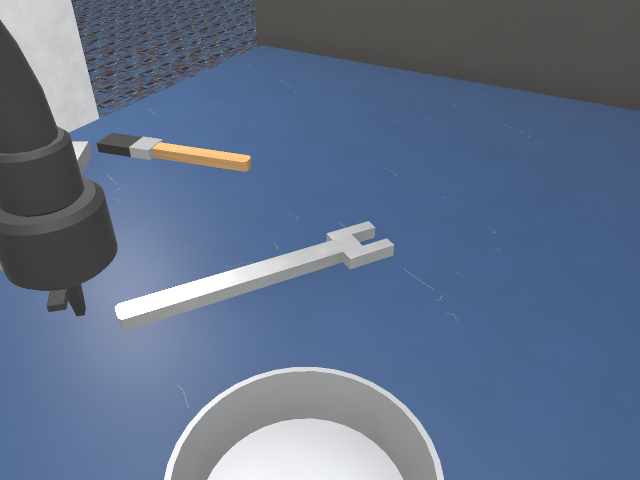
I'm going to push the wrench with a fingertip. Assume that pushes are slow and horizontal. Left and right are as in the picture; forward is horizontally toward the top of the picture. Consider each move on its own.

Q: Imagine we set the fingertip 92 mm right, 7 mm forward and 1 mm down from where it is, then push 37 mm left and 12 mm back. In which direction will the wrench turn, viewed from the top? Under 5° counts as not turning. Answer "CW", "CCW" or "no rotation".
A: no rotation

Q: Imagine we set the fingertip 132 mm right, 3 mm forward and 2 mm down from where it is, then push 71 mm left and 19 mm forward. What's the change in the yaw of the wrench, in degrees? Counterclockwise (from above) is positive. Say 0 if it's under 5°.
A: -10

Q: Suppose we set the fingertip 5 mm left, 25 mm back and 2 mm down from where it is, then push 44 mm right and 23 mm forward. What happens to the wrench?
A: It slides along with almost no turn.

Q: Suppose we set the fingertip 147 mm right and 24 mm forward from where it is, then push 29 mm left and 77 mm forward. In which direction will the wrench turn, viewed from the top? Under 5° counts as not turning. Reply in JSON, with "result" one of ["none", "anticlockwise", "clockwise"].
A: {"result": "clockwise"}

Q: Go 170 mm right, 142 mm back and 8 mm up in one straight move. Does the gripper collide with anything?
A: Yes.

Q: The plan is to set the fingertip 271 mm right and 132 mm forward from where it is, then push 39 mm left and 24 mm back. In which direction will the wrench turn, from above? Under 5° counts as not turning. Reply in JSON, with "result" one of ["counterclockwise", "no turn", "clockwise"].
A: {"result": "no turn"}
